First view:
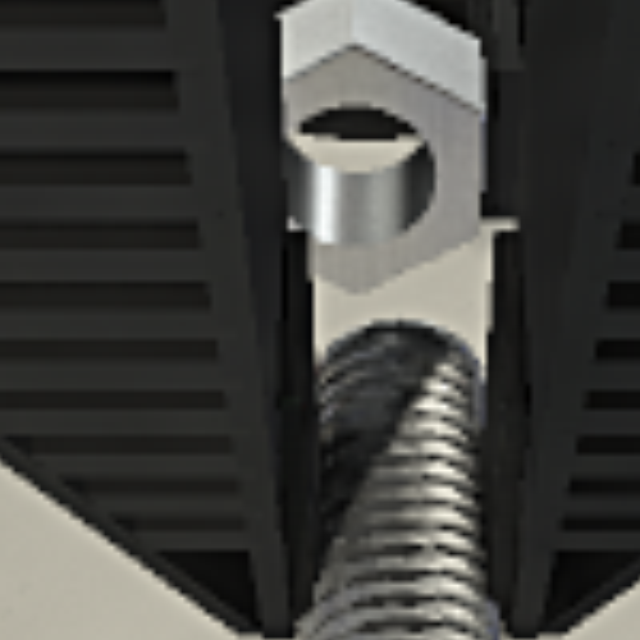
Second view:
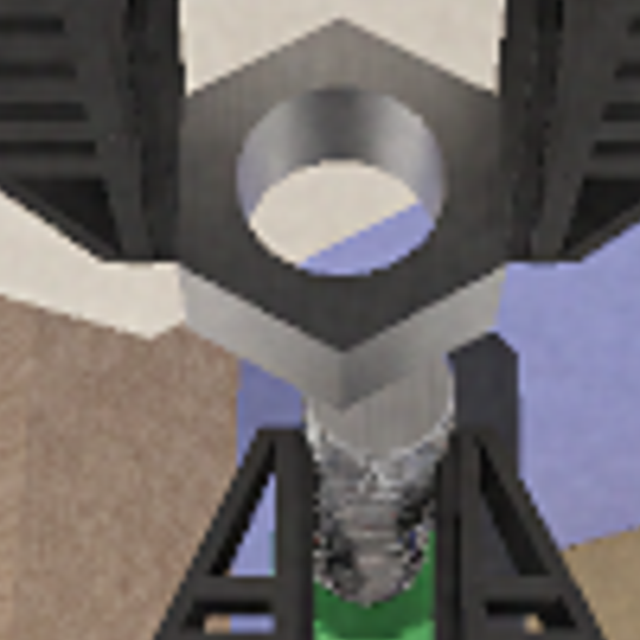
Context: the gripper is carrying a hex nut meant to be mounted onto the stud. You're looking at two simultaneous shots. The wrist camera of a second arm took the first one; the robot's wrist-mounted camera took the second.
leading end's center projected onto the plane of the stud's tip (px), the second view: (337, 380)
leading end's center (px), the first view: (354, 178)
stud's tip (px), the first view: (398, 385)
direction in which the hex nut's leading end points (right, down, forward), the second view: [0.00, 0.40, 0.91]
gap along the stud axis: 24.6 mm
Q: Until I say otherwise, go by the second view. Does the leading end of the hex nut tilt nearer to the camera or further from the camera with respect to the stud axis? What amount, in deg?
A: 0 deg
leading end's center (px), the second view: (340, 248)
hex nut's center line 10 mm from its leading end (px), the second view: (341, 179)
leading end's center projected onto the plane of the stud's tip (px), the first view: (350, 389)
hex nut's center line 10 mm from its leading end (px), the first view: (356, 106)
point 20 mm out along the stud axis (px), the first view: (396, 210)
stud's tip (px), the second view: (379, 385)
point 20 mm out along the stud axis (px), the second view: (387, 281)
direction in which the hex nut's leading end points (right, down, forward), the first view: [0.00, 0.74, -0.68]
